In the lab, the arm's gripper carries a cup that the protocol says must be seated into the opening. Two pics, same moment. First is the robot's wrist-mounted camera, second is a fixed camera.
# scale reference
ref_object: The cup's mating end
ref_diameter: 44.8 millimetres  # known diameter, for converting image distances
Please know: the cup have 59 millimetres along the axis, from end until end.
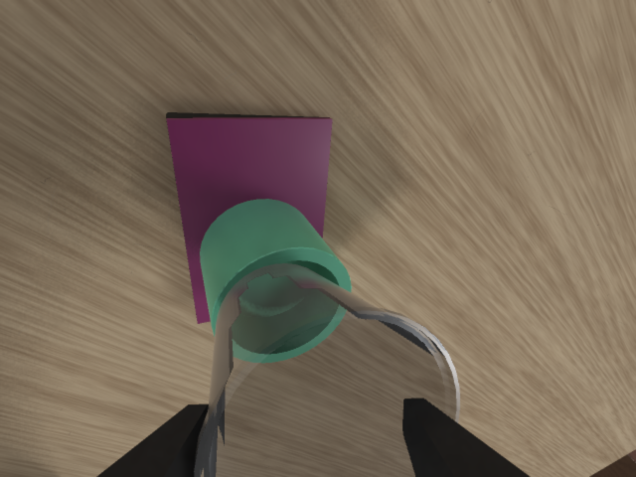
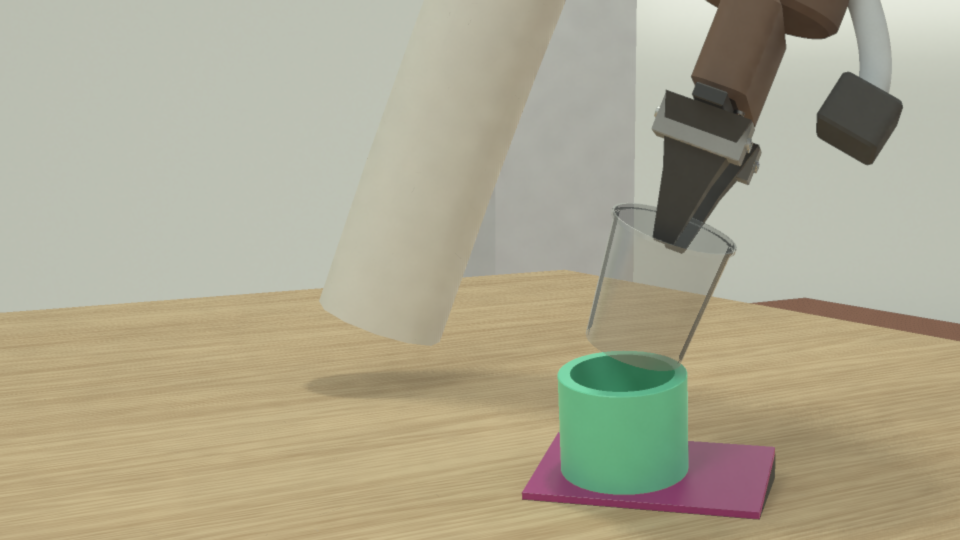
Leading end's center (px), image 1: (279, 323)
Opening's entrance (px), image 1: (287, 310)
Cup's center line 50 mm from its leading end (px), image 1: (329, 415)
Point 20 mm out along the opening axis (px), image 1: (304, 347)
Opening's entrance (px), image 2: (622, 372)
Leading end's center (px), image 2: (633, 347)
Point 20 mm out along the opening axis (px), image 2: (621, 330)
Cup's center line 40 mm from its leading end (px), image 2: (660, 266)
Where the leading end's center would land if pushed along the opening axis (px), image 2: (633, 368)
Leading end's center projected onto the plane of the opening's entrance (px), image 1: (272, 305)
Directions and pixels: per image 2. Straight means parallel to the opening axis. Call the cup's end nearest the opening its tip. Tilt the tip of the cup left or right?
Right
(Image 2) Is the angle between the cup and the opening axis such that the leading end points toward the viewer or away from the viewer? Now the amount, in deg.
Away, 1 deg
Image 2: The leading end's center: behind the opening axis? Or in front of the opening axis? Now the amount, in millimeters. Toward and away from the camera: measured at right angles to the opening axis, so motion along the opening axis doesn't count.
Behind, 5.0 mm
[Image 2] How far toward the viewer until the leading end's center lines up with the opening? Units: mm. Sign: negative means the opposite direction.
5.0
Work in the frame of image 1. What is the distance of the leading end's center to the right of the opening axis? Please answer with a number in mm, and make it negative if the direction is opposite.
-4.3
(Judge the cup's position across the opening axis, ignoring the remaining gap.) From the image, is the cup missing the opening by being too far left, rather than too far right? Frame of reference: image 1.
Yes
